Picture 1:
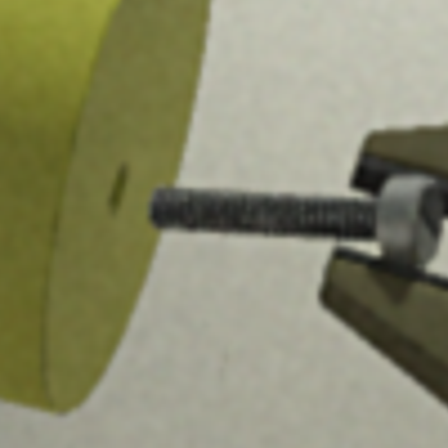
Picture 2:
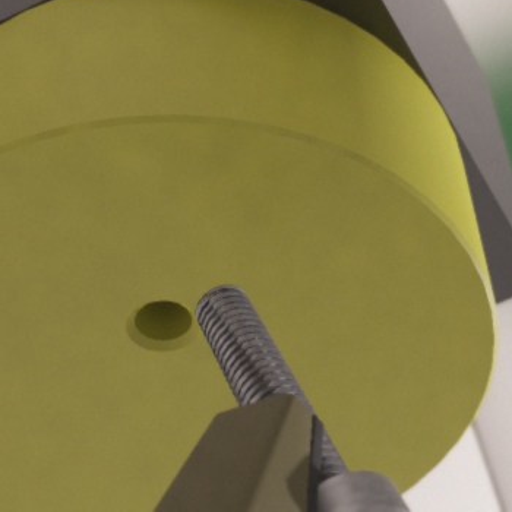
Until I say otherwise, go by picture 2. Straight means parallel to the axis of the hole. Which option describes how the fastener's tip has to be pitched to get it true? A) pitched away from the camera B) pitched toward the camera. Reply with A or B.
B
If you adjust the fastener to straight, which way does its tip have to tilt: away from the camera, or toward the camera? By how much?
Toward the camera, 11 degrees
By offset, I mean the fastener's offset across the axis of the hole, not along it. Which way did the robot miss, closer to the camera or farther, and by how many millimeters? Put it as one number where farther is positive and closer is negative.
-10.0 mm
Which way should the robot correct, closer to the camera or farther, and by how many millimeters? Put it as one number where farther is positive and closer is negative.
+10.0 mm
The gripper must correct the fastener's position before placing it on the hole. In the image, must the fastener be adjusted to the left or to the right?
To the left
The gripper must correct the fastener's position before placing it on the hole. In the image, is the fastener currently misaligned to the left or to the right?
To the right
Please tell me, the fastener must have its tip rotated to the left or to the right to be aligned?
To the right.
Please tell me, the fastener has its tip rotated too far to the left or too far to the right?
Too far to the left.
